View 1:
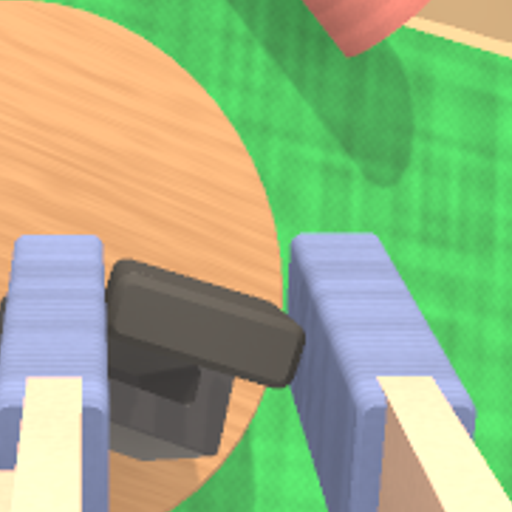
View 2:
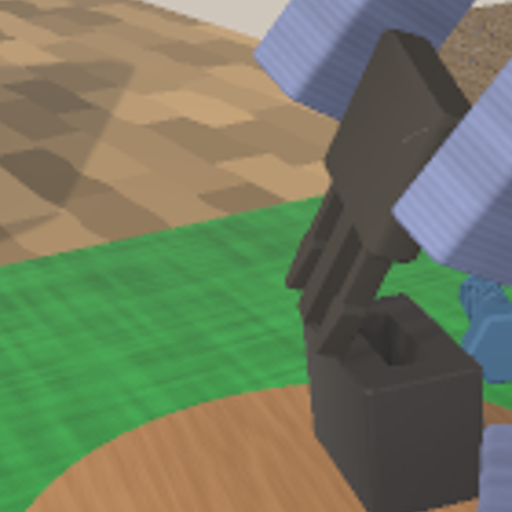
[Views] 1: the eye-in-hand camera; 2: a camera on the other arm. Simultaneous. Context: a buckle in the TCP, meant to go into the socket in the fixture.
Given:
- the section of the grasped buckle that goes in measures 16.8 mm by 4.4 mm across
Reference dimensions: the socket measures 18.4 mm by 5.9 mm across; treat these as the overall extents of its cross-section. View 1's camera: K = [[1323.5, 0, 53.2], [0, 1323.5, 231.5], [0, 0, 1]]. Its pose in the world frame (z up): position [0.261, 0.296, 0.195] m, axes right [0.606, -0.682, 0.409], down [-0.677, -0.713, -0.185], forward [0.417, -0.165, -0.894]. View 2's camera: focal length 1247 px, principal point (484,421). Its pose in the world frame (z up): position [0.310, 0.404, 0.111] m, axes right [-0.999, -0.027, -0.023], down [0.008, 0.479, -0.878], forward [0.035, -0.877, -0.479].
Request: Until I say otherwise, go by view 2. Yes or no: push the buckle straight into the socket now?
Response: No. Swing the buckle's tail end 27 deg to the left and 13 deg away from the viewer, pivoting on its tip. Twist it 2 deg clockwise, as seen from its tail end. Shift the buckle 10.0 mm to the right and 2.2 mm away from the viewer. Then slide it straight in.
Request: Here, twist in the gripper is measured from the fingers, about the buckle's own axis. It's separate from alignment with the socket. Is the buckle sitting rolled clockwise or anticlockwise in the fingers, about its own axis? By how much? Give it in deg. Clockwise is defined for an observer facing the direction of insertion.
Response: clockwise, 17 deg
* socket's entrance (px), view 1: (140,366)
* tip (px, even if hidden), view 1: (179,292)
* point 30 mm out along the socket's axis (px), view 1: (263,341)
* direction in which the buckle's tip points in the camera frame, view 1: [0.02, -0.06, 1.00]
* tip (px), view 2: (313,318)
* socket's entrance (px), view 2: (387,337)
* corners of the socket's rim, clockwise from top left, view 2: (346,317), (385,310), (431,359), (390,367)
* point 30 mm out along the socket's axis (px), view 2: (373,125)
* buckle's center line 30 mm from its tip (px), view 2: (404,136)
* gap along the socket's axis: 4.7 mm
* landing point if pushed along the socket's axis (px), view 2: (316,349)
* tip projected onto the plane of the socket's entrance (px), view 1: (162,297)
